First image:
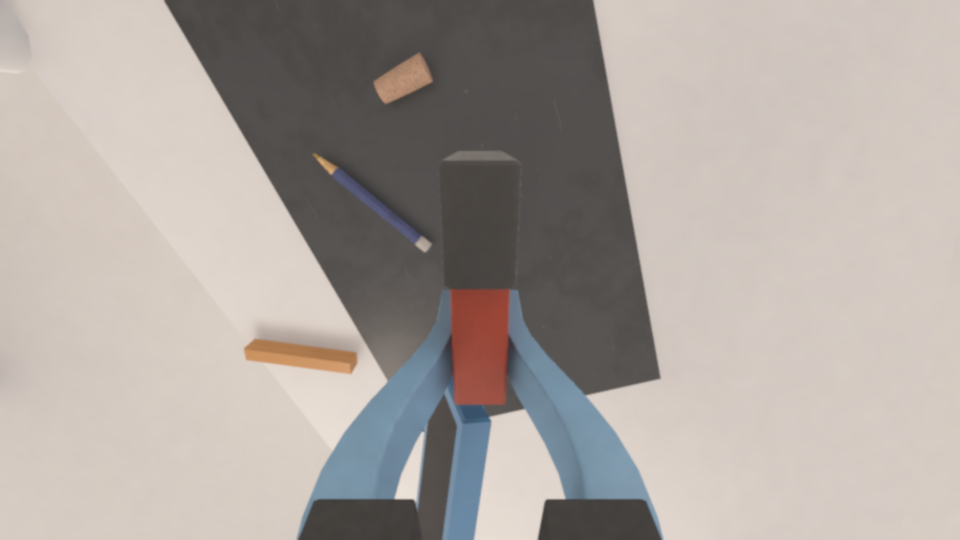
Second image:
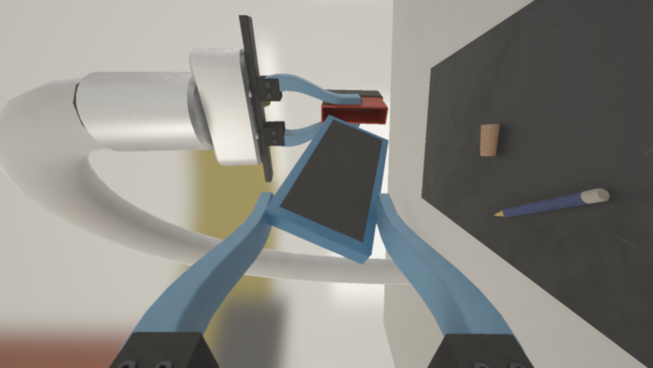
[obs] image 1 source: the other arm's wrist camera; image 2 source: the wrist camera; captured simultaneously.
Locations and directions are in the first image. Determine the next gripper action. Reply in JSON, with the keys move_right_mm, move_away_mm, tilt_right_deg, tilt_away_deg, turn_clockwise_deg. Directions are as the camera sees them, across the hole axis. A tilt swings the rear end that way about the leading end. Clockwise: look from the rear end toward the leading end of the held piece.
{"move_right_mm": 8.6, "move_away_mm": -2.6, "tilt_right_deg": 8, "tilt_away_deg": 13, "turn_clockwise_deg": -18}
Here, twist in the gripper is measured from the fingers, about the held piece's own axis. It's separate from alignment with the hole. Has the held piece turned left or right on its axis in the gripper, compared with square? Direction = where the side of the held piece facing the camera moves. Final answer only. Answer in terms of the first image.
Right
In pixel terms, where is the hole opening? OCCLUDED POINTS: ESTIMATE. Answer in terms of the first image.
[479, 346]
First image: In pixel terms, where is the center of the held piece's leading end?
[457, 379]
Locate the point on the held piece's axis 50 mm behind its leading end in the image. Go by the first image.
[443, 492]
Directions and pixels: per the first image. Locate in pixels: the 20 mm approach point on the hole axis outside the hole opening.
[479, 390]
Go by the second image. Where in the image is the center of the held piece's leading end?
[356, 132]
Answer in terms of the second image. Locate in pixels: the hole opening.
[353, 115]
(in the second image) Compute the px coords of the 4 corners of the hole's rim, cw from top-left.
[322, 107], [386, 108], [384, 123], [322, 121]
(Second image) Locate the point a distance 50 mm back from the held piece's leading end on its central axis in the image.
[342, 167]
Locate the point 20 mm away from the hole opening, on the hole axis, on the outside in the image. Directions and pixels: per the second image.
[355, 122]
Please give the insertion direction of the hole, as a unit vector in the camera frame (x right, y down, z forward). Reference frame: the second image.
[0.06, -0.54, 0.84]
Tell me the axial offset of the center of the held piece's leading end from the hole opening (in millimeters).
16.8 mm
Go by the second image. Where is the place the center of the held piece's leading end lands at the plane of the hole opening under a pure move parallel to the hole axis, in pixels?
[355, 125]
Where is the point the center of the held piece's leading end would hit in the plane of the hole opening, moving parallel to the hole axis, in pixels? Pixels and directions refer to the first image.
[456, 342]
